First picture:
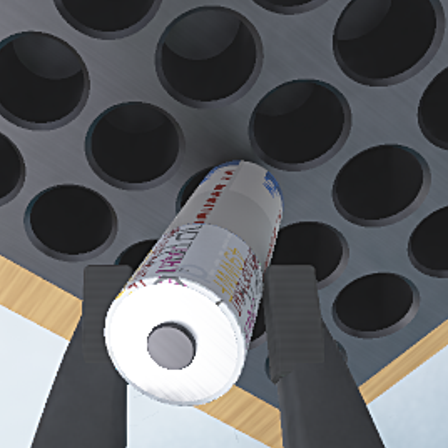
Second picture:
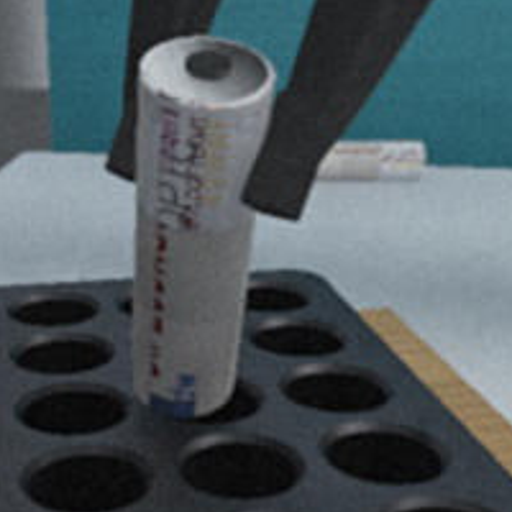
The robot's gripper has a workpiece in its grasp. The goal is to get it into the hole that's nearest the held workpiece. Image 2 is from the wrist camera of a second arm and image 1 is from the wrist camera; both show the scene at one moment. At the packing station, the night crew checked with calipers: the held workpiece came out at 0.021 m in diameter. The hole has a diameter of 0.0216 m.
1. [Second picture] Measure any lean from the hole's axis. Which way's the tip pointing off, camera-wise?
Away from the camera.
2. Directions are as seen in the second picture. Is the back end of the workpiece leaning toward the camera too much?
Yes
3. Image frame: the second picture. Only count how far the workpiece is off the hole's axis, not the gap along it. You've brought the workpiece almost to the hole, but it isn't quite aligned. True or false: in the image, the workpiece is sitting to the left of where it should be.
True
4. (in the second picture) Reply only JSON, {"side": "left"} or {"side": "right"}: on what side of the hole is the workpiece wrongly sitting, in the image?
{"side": "left"}
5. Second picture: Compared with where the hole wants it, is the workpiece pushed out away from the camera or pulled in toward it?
Pulled in
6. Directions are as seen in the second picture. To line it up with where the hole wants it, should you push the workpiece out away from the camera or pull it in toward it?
Push out
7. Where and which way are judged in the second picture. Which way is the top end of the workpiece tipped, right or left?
It's tipped right.
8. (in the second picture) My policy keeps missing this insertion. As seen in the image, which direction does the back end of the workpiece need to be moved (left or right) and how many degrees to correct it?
Left, 3 degrees
